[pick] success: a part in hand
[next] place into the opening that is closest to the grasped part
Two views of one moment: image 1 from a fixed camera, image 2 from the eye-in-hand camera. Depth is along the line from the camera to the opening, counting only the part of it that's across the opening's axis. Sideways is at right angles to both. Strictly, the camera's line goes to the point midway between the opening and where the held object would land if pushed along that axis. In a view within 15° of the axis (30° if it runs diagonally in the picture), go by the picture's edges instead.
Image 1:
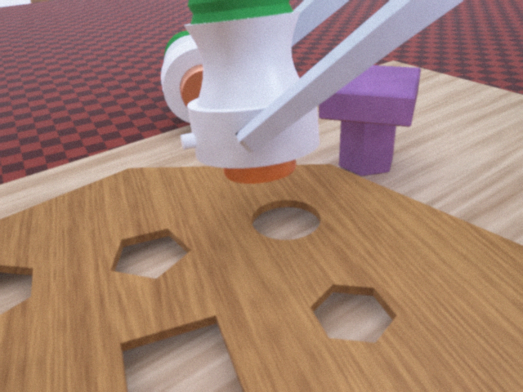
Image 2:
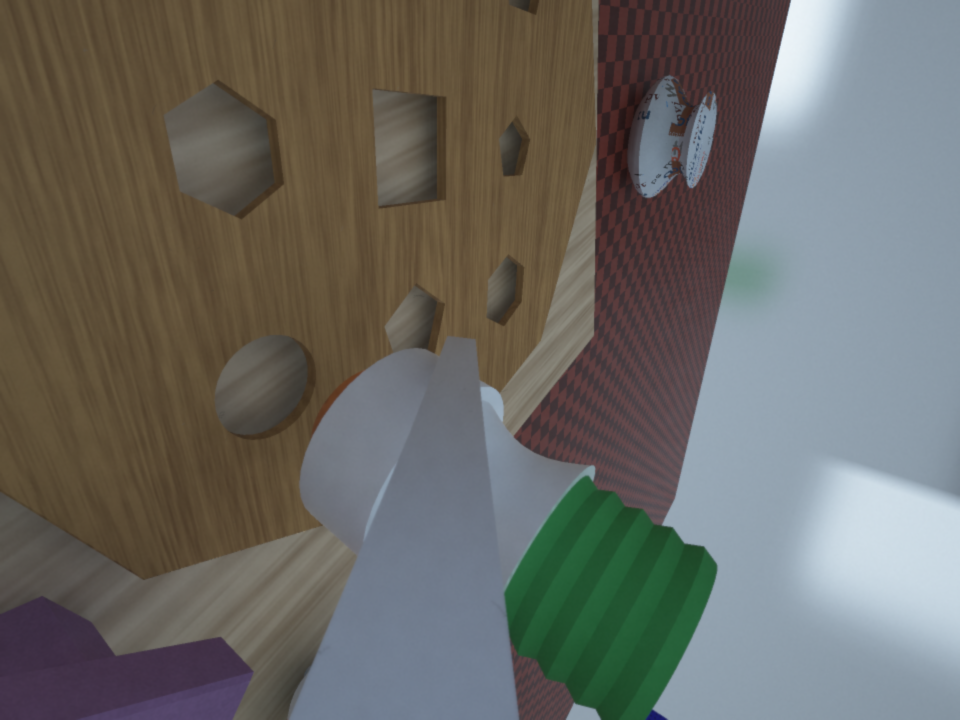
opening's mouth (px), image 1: (285, 218)
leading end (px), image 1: (260, 171)
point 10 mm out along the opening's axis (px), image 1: (285, 198)
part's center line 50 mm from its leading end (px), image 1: (244, 40)
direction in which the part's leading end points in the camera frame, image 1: [0.11, 0.92, 0.37]
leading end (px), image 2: (355, 415)
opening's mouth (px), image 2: (269, 387)
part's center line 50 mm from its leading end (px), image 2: (514, 530)
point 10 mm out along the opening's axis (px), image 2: (292, 399)
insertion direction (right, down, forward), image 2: [-0.81, -0.28, 0.52]
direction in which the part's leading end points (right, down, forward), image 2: [-0.79, -0.44, 0.43]
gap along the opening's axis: 23 mm
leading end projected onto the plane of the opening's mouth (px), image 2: (300, 388)
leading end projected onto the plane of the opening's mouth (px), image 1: (263, 218)
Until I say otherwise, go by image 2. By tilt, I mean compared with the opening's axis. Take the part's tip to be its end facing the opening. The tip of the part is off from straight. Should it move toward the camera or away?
away
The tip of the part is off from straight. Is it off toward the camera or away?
toward
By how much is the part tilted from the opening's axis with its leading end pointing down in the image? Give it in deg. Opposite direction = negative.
-8
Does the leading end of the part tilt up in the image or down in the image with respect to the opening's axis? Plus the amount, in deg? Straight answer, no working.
up, 8°
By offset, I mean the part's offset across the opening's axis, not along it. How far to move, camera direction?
9 mm toward the camera.
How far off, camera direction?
9 mm too far from the camera.
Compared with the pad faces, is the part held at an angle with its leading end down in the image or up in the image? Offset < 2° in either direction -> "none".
up
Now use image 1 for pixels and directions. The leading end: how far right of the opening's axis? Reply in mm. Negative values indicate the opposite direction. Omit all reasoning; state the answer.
-10
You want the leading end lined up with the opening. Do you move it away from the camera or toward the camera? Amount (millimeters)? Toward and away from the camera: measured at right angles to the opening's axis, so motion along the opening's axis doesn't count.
toward, 1 mm
